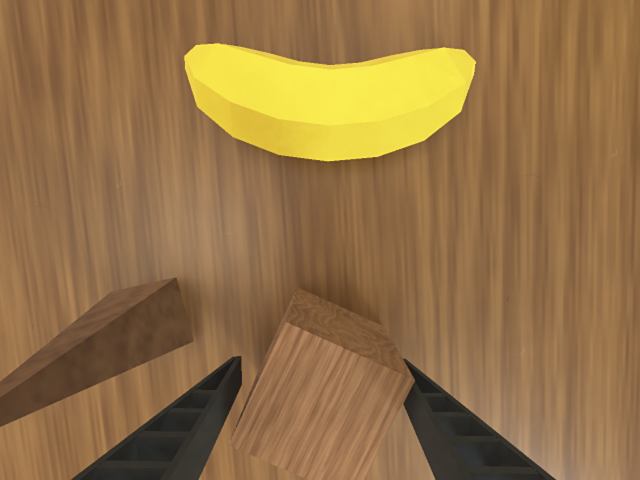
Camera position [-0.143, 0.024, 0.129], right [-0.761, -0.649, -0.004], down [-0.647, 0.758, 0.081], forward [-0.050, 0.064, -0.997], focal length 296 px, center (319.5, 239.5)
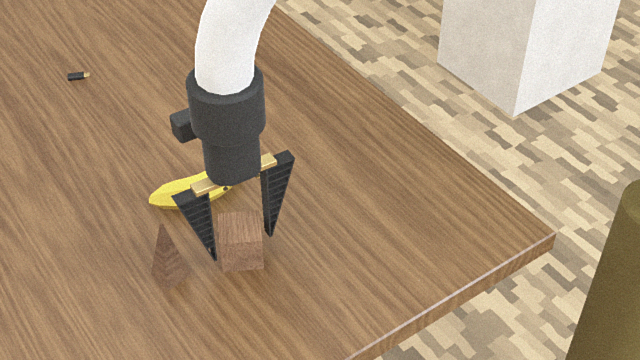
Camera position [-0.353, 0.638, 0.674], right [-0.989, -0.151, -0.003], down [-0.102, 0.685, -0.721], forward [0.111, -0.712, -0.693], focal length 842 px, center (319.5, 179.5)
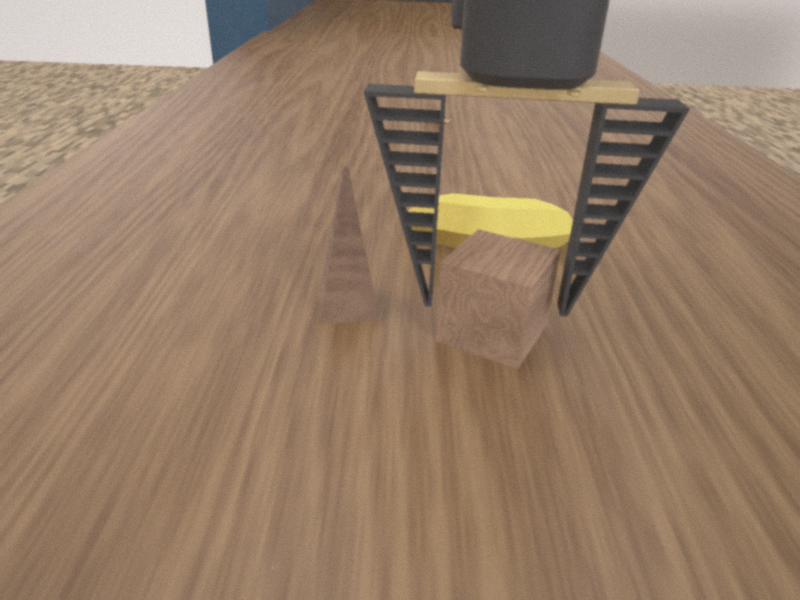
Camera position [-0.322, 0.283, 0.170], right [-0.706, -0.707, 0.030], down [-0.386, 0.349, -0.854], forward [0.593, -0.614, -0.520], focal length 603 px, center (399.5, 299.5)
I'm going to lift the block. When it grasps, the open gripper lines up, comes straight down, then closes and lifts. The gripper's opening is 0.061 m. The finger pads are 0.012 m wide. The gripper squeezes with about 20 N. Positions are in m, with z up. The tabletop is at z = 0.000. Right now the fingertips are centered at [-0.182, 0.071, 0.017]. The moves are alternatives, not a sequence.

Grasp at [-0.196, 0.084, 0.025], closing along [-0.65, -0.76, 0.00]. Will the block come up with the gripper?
No

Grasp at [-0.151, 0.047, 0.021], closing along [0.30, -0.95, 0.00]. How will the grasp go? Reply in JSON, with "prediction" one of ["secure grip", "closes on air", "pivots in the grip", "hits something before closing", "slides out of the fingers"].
{"prediction": "hits something before closing"}

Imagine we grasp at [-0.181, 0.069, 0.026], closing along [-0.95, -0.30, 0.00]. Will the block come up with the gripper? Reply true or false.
true

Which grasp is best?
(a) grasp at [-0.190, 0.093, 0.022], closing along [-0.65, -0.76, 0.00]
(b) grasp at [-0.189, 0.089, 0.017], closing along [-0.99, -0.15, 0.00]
(b)

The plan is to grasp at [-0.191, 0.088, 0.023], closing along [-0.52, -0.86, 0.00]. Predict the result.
It slips out as the fingers close.

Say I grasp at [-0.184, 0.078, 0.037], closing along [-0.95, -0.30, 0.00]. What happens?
It's held firmly, and lifts cleanly.

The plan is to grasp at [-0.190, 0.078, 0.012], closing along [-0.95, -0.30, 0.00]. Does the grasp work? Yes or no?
Yes

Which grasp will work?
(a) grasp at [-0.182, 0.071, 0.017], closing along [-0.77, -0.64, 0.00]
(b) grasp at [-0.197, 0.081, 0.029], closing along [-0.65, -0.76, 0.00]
(a)

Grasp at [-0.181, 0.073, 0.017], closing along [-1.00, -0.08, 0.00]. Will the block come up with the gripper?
Yes
